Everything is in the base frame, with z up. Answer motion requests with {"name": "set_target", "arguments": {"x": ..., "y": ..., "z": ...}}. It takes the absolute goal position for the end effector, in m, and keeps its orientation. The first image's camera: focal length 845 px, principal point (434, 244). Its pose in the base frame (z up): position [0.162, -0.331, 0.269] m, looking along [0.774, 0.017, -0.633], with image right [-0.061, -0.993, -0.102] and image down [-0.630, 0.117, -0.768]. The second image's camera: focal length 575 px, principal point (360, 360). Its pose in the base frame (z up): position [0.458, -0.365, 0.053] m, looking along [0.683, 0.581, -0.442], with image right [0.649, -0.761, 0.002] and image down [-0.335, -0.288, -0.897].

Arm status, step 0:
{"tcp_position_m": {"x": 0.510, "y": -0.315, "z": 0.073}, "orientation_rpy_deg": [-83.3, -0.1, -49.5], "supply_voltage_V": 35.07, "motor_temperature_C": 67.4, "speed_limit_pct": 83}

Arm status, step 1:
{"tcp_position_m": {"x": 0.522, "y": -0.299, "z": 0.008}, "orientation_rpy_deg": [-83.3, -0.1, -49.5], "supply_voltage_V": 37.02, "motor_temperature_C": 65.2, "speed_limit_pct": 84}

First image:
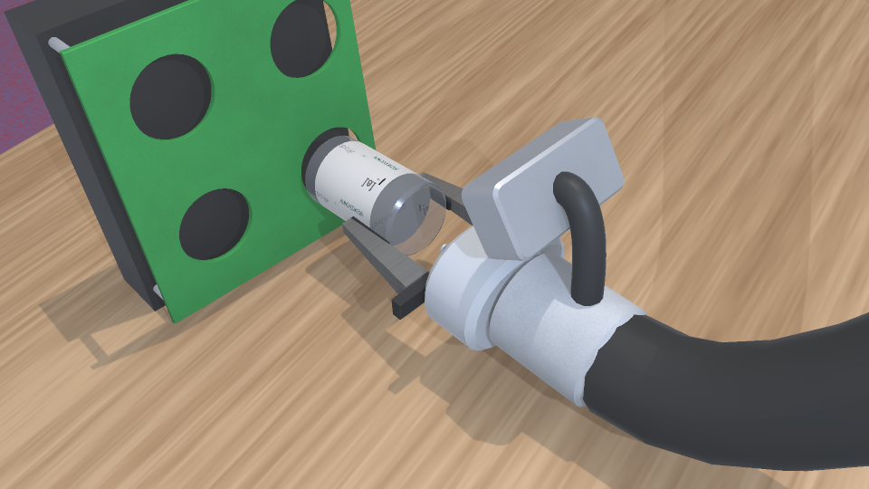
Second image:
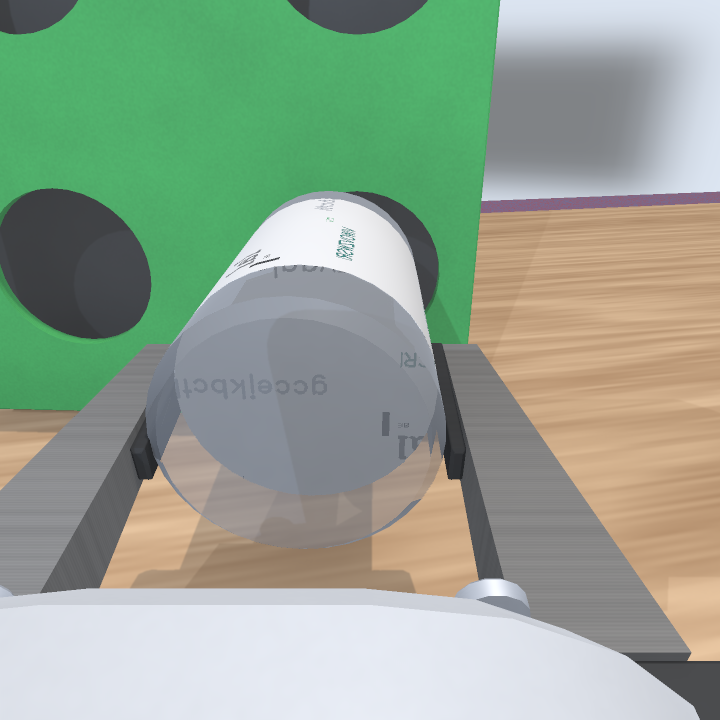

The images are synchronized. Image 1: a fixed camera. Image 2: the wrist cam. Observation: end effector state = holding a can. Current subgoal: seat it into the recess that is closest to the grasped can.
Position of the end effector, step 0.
{"x": 0.510, "y": -0.315, "z": 0.073}

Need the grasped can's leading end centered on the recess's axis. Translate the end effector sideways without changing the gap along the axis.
{"name": "set_target", "arguments": {"x": 0.526, "y": -0.304, "z": 0.005}}
